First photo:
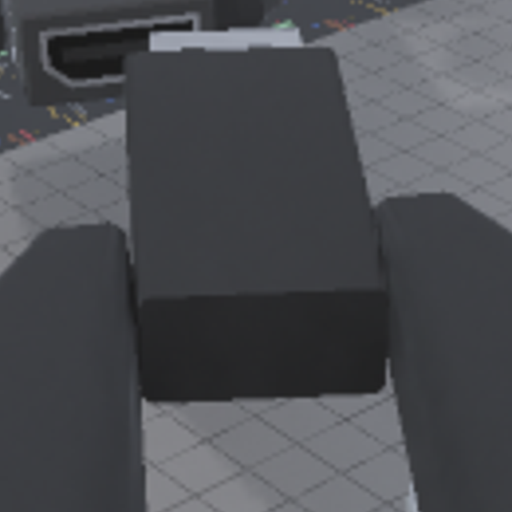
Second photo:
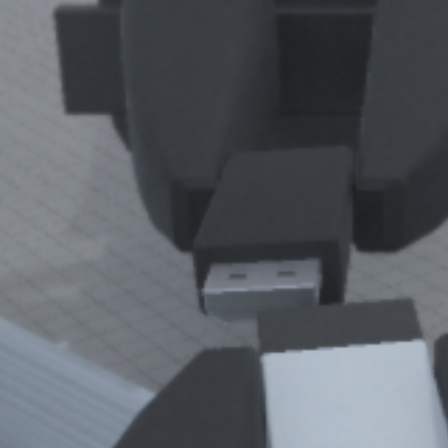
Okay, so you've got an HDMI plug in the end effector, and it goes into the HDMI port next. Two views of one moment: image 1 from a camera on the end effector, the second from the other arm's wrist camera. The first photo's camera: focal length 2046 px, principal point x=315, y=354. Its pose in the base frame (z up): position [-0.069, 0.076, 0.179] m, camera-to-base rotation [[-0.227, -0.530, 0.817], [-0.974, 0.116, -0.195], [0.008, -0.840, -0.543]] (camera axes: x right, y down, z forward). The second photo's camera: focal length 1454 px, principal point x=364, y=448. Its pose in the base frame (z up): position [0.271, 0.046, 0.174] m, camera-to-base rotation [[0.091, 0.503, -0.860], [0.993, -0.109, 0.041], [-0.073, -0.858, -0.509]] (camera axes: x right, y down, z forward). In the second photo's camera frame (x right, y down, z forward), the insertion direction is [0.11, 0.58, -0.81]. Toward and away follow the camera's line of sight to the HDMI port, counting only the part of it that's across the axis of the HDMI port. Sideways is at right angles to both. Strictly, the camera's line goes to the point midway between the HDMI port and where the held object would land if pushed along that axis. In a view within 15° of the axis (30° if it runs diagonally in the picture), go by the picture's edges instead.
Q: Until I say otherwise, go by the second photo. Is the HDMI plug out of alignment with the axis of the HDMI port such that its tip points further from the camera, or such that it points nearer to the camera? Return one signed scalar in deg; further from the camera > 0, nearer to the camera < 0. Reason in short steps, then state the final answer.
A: Tip at x=260, y=304
30 mm back along its center line: x=282, y=222
If it were straight, that would be at x=249, y=199
The difference has a component of 25.3 px further from the camera
At about 6.44 px/mm, that's 25.3 / 6.44 = 3.9 mm
Its rear end leans asin(3.9 / 30) = 7° that way, so its tip points nearer to the camera
So: -7

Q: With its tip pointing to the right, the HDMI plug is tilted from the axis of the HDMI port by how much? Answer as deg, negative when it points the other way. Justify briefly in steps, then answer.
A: Tip at x=260, y=304
30 mm back along its center line: x=282, y=222
If it were straight, that would be at x=249, y=199
The difference has a component of 29.1 px to the right
At about 7.07 px/mm, that's 29.1 / 7.07 = 4.1 mm
Its rear end leans asin(4.1 / 30) = 8° that way, so its tip points to the left
So: -8

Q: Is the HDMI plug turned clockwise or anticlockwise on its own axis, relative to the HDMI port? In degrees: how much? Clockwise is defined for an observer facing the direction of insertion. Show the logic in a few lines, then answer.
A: Across its tip, its midline runs from x=204, y=307 to x=316, y=301
Matched to the HDMI port, that would run from x=204, y=306 to x=316, y=303
So it's rolled about 2° clockwise
So: Clockwise, 2°

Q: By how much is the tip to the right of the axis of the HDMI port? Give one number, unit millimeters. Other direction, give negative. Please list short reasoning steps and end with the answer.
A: Tip at x=260, y=304, HDMI port at x=336, y=336
Gap along the axis ≈ 6.9 mm
Pushed straight in, it lands at x=263, y=333
Its miss has a component of 72.1 px to the left
Scale that way ≈ 8.29 px/mm
Offset = 72.1 / 8.29 = 8.7 mm
So: -8.7

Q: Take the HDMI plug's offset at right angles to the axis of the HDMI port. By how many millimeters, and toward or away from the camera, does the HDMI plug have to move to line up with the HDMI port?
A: 1.8 mm away from the camera.

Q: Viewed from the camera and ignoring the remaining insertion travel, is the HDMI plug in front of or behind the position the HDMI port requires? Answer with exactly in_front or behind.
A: in_front
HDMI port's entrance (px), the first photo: x=121, y=51
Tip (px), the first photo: x=224, y=51
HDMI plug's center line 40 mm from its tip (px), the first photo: x=255, y=282
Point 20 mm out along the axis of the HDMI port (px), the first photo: x=157, y=125
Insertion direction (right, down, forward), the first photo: [-0.24, -0.45, 0.86]
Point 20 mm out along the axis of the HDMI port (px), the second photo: x=322, y=258
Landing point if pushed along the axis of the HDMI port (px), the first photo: x=210, y=28

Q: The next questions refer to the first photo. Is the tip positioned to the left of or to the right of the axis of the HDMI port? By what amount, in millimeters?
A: Right, 8.6 mm

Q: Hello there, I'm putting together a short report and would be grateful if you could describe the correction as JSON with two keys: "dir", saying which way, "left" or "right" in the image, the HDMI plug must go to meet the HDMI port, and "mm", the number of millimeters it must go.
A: {"dir": "left", "mm": 8.6}
